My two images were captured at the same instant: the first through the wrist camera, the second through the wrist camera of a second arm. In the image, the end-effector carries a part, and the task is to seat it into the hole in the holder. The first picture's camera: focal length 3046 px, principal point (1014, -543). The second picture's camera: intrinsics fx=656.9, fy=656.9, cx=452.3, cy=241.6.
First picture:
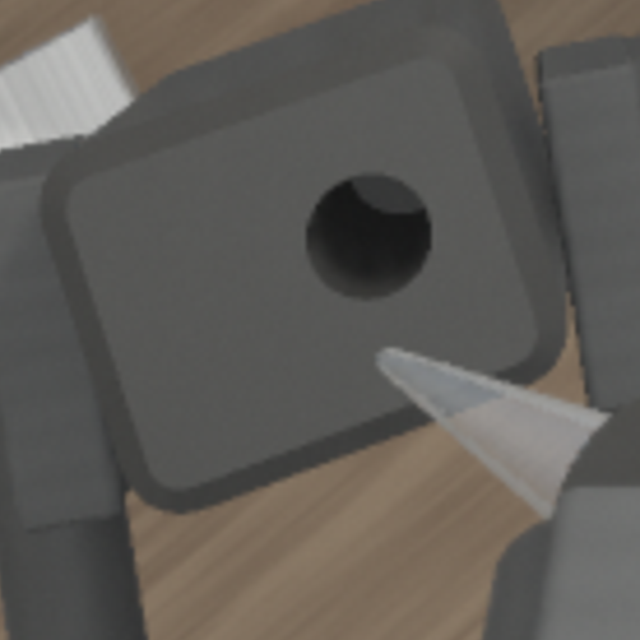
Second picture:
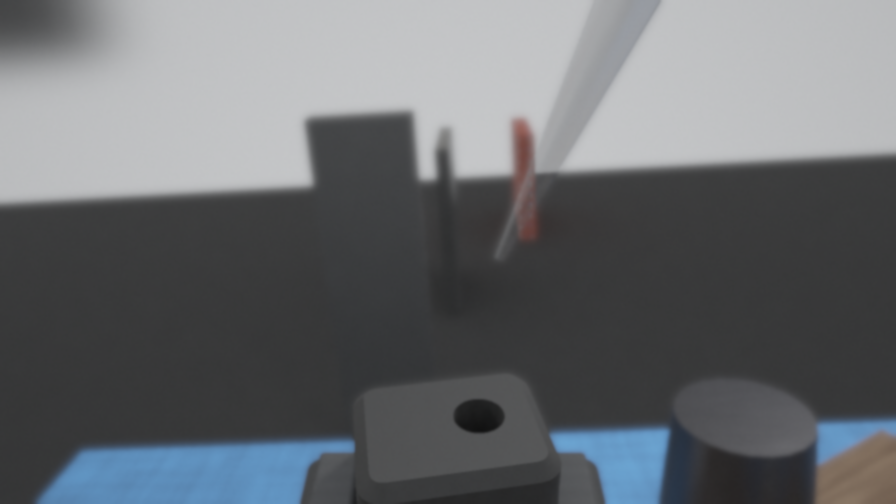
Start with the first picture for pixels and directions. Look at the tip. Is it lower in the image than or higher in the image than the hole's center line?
lower

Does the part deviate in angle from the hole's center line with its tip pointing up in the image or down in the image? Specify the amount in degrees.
up, 1°

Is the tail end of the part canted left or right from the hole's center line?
right

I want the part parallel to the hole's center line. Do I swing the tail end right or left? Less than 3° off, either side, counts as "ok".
left

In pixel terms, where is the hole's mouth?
(369, 236)

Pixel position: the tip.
(388, 360)

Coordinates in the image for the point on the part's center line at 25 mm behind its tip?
(561, 458)

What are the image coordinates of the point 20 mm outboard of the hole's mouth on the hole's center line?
(345, 291)

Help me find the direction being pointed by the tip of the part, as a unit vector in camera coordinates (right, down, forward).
[-0.51, 0.07, 0.86]

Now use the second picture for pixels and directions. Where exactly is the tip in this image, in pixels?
(499, 258)

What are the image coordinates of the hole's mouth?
(478, 415)

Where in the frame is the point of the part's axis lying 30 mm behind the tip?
(607, 37)

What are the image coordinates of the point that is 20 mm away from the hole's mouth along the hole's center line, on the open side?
(479, 302)

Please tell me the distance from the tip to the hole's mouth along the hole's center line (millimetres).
28.2 mm

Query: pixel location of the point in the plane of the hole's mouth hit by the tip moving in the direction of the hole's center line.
(496, 428)

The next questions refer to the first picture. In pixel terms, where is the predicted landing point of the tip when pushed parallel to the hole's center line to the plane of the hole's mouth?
(415, 274)

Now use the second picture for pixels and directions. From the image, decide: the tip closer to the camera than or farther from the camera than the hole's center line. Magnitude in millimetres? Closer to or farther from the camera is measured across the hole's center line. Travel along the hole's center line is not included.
closer, 2.7 mm

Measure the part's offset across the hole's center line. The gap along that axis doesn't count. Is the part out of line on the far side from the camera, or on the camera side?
On the camera side, 2.7 mm.

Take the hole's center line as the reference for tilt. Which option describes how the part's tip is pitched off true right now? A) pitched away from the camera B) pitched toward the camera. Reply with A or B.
A

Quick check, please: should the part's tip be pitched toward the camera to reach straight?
Yes
